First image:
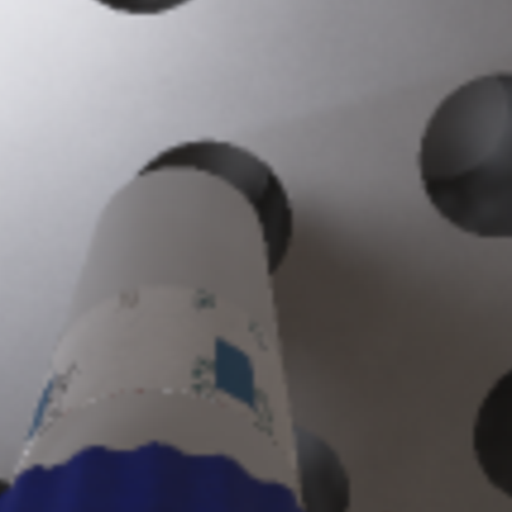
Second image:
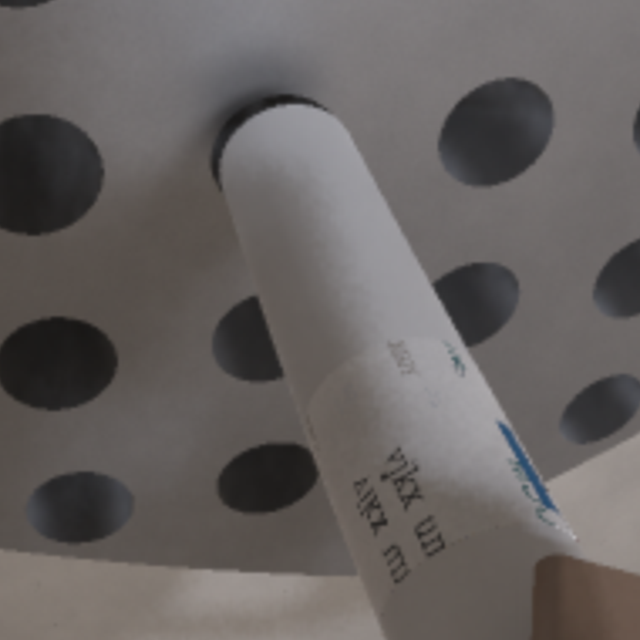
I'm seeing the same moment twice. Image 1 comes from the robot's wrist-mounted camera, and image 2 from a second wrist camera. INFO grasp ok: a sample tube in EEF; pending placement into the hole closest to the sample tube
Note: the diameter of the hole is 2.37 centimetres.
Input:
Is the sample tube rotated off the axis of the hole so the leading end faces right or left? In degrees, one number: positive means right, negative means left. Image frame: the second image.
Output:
1
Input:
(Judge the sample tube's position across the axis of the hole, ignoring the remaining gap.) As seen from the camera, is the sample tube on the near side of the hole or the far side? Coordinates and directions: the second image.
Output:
near
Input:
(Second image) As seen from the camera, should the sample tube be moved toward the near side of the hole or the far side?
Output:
far
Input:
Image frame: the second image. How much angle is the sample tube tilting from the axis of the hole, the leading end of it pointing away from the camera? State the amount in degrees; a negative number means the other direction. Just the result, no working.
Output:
2
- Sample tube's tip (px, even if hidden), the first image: (178, 248)
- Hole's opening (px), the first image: (206, 223)
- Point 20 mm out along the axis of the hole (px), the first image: (208, 253)
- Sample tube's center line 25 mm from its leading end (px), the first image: (174, 300)
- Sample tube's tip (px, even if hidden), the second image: (286, 162)
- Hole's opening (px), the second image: (277, 154)
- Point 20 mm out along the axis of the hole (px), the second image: (307, 220)
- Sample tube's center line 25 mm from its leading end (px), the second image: (323, 250)
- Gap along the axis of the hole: 8.9 mm
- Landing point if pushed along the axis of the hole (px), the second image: (273, 135)
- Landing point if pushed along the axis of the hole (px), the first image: (178, 235)
